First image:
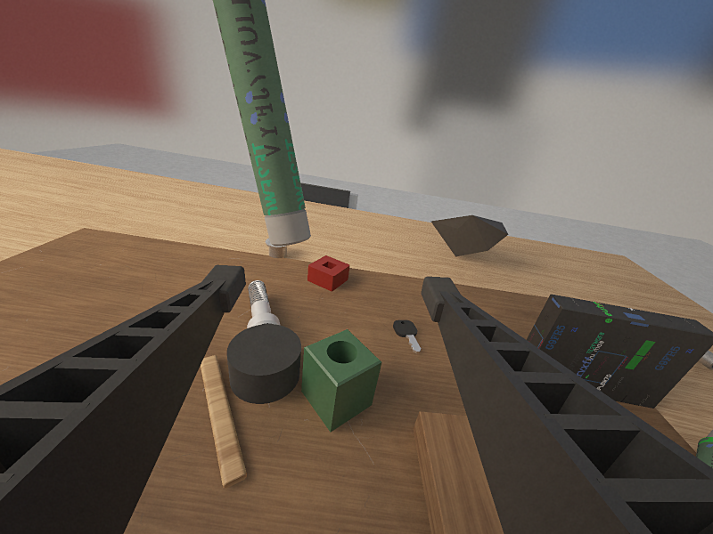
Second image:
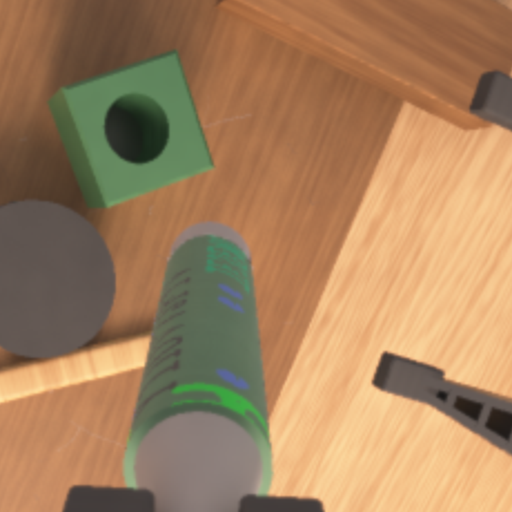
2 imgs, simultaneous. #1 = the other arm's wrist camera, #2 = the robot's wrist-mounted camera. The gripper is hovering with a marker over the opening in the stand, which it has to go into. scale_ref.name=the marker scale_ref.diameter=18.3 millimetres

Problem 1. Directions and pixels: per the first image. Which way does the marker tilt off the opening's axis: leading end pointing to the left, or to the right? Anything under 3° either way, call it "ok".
Right

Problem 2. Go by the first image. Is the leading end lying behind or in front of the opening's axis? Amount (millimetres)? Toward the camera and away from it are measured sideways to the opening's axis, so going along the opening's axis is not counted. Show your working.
Leading end at [291, 241], opening at [342, 351]
Gap along the axis ≈ 75.7 mm
Pushed straight in, it lands at [287, 361]
Its miss has a component of 12.6 px toward the viewer
Scale that way ≈ 1.25 px/mm
Offset = 12.6 / 1.25 = 10.1 mm
Final answer: In front, 10.1 mm

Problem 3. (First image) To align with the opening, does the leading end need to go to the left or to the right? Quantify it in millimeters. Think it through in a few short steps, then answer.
Leading end at [291, 241], opening at [342, 351]
Gap along the axis ≈ 75.7 mm
Pushed straight in, it lands at [287, 361]
Its miss has a component of 53.2 px to the left
Scale that way ≈ 1.69 px/mm
Offset = 53.2 / 1.69 = 31.5 mm
Final answer: Right, 31.5 mm

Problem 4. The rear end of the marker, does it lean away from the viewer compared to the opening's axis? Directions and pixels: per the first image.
Yes
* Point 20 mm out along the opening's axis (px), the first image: [345, 326]
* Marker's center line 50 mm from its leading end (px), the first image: [265, 122]
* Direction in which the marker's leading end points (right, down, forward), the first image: [0.15, 0.95, 0.29]
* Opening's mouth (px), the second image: [137, 128]
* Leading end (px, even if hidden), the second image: [210, 263]
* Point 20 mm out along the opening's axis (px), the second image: [151, 123]
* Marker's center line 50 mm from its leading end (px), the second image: [206, 337]
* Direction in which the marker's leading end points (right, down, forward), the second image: [-0.03, -0.47, 0.88]
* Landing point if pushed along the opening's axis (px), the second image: [142, 247]

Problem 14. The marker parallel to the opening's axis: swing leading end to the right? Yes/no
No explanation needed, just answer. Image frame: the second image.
No

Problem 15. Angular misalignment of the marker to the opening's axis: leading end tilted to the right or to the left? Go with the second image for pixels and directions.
Right
